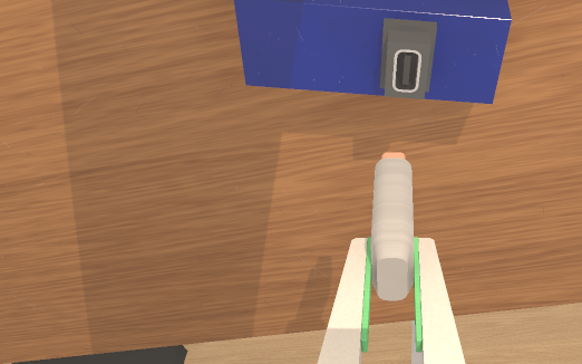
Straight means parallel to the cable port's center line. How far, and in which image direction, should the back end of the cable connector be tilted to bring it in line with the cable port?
2° to the left
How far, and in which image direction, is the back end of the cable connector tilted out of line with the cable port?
2° to the right
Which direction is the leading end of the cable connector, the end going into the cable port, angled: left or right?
left
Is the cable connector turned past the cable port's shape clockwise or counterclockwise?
counterclockwise
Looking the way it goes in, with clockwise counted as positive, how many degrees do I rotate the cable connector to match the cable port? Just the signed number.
+4
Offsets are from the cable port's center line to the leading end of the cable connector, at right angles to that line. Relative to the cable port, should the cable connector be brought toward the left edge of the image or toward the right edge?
It should be brought toward the right edge.
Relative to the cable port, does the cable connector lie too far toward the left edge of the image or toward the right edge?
It lies too far toward the left edge.
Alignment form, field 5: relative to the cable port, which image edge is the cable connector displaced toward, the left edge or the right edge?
Left edge
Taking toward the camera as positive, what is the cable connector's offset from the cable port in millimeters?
-5.3 mm
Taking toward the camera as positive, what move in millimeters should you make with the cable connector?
5.3 mm
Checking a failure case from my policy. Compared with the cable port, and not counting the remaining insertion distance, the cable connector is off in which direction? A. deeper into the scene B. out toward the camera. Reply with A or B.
A
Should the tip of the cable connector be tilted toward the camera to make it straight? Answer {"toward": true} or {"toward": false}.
{"toward": true}
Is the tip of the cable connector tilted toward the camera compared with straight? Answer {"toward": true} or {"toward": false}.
{"toward": false}
